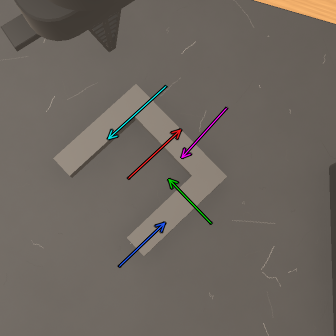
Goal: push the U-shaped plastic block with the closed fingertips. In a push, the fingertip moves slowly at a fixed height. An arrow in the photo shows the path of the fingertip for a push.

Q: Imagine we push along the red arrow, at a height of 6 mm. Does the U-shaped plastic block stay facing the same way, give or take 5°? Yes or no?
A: Yes
